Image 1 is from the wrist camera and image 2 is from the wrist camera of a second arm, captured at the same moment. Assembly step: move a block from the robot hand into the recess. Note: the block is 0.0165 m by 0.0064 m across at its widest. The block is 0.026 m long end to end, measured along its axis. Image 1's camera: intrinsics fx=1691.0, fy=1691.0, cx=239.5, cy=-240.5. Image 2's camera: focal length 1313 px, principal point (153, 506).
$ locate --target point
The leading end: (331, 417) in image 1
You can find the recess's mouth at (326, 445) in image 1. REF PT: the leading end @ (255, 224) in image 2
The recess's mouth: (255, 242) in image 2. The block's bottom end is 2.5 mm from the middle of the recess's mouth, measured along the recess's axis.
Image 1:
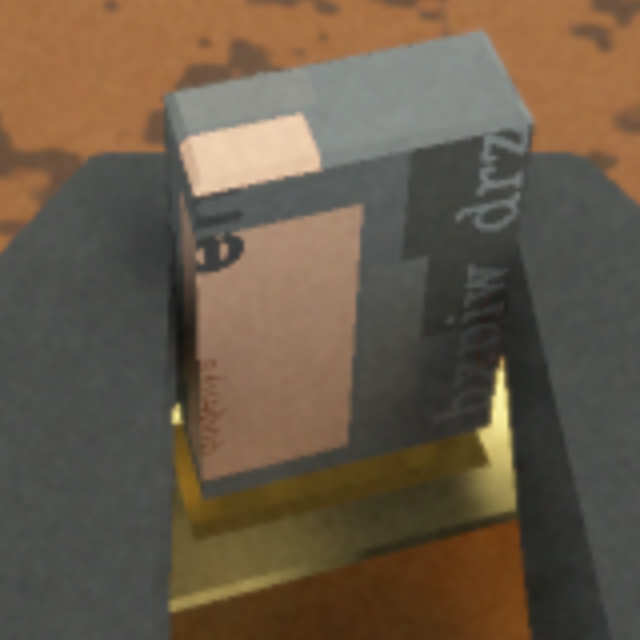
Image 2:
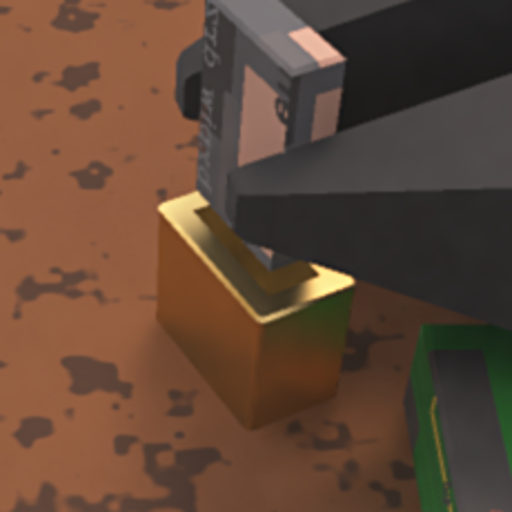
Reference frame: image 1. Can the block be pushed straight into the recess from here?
Yes. It's lined up and straight, so slide it straight in.
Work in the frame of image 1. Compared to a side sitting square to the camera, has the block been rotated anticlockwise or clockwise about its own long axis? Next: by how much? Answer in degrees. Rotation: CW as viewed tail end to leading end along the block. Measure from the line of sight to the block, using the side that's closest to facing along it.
anticlockwise, 20°
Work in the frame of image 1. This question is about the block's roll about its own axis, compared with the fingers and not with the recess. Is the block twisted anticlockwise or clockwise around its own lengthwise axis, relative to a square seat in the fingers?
anticlockwise
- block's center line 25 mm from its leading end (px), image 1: (346, 110)
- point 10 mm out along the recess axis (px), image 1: (332, 338)
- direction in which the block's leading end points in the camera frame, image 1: [0.00, 0.81, 0.58]
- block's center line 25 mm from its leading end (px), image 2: (273, 28)
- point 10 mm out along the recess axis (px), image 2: (262, 172)
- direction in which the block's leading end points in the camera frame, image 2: [-0.02, 0.63, 0.78]
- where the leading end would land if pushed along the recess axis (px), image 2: (253, 241)
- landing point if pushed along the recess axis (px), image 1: (330, 442)
